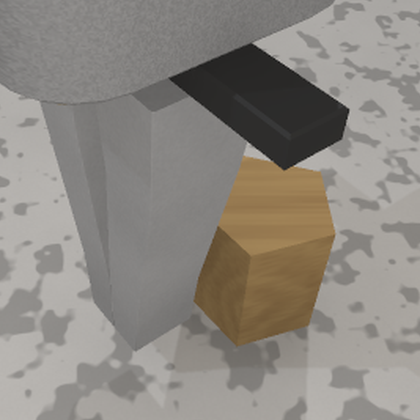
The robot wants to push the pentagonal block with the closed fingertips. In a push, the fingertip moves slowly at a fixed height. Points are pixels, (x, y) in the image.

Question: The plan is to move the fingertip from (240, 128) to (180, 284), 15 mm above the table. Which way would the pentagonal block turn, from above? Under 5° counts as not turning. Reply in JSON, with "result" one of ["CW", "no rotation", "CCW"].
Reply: {"result": "CCW"}
